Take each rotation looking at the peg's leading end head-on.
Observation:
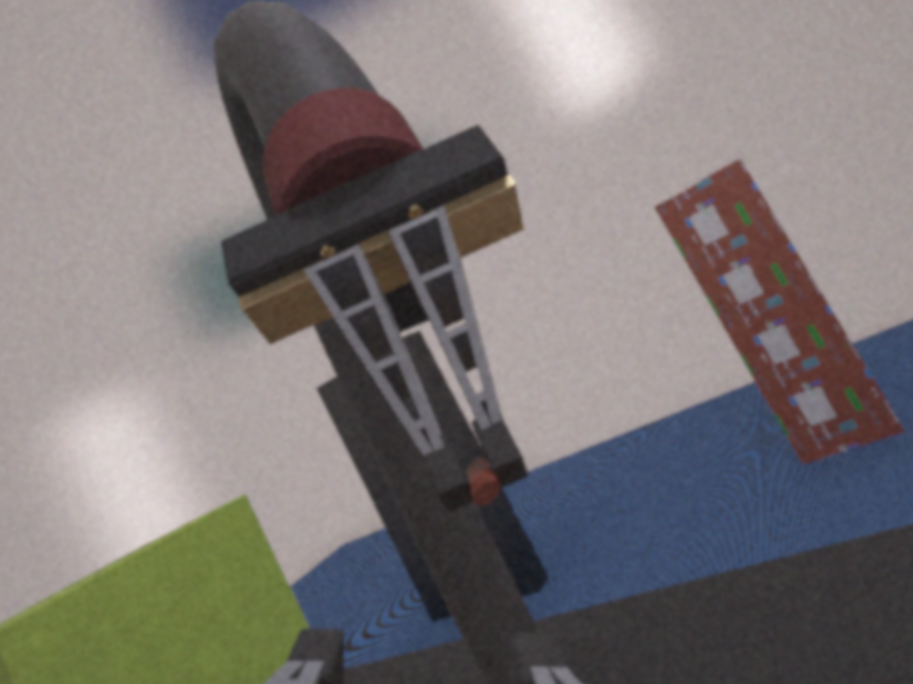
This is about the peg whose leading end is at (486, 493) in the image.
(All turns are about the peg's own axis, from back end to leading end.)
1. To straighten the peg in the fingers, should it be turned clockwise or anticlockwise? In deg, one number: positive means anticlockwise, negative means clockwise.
-17
